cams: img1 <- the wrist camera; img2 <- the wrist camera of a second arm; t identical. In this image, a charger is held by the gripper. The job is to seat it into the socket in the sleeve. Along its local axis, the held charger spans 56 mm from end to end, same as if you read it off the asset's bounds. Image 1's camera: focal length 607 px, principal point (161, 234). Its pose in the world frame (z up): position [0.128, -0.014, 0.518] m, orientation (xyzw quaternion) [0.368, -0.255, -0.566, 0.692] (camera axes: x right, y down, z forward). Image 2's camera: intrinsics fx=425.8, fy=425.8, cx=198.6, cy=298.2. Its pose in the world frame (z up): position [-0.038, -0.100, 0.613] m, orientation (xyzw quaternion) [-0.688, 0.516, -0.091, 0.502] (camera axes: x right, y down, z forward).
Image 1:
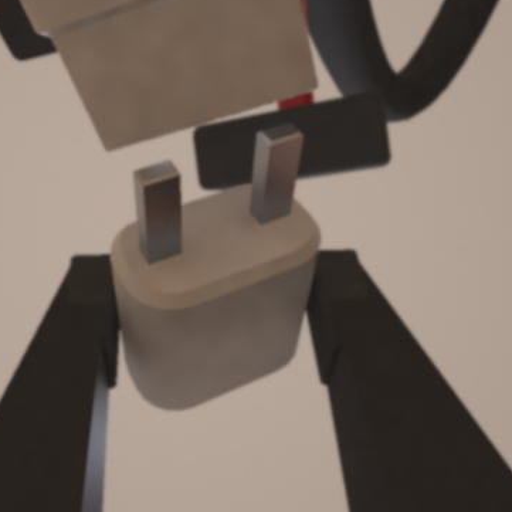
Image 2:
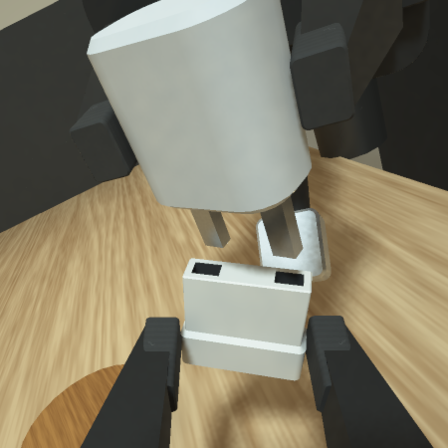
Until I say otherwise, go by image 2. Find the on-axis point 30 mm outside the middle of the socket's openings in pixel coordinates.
(254, 163)
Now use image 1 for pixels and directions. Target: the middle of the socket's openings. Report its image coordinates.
(207, 109)
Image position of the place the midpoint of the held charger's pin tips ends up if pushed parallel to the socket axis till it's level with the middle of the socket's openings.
(209, 119)
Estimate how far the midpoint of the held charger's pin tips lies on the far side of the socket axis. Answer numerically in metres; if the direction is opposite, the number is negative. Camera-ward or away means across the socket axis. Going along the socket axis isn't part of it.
-0.004
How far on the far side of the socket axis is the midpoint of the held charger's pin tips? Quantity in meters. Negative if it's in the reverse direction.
-0.004
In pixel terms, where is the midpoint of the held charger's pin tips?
(220, 150)
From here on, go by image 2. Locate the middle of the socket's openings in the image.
(247, 273)
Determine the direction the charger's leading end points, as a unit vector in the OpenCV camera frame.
[0.34, 0.70, 0.63]
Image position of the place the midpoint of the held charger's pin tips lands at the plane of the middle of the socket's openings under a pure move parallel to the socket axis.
(250, 266)
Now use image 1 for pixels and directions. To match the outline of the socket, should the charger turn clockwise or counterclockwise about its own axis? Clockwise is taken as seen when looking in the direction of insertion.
Counterclockwise
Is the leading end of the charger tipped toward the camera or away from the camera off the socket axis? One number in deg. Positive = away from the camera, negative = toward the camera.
-8.5
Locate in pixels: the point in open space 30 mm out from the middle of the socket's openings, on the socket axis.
(254, 246)
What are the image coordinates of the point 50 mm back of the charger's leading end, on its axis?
(211, 335)
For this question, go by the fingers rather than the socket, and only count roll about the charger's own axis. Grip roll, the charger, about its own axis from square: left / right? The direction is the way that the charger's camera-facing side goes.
Right
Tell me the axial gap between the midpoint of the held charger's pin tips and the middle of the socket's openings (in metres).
0.006 m
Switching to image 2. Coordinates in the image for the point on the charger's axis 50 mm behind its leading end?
(181, 43)
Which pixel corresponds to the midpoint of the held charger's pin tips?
(251, 248)
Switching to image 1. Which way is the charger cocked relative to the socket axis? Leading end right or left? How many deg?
Right, 17.0°
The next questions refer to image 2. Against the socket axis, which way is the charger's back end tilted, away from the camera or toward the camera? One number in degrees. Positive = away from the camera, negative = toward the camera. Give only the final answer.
-4.6
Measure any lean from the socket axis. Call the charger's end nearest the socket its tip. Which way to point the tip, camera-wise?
Toward the camera.
